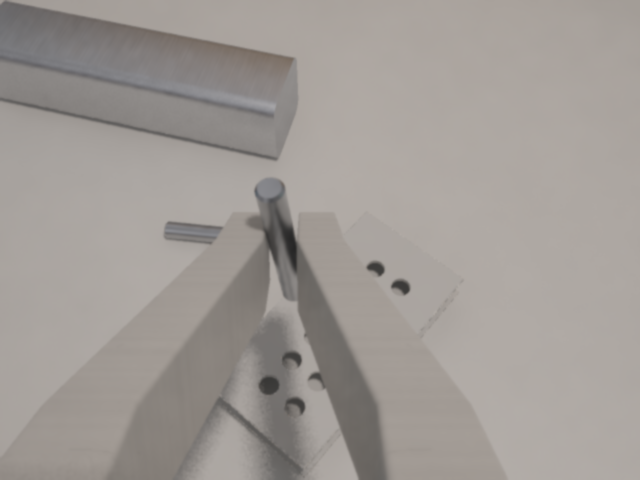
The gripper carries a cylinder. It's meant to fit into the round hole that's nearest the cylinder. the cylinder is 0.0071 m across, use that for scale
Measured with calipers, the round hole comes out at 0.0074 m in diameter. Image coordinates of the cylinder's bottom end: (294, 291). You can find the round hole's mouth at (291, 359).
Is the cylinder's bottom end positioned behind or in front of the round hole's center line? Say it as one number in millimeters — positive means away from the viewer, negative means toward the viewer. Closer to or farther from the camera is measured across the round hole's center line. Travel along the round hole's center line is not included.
-2.6
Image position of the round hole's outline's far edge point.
(291, 350)
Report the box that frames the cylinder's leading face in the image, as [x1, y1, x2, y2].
[285, 283, 304, 300]
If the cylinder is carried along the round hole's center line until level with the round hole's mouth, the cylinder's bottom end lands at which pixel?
(299, 366)
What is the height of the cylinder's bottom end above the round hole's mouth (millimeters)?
60.2
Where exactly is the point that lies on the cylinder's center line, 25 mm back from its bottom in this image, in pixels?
(283, 247)
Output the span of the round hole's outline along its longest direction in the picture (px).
20
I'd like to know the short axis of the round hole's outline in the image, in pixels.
19
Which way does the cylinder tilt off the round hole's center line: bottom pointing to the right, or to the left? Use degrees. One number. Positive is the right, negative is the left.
+4
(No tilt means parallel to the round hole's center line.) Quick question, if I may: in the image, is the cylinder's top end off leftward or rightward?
It is off 4° leftward.
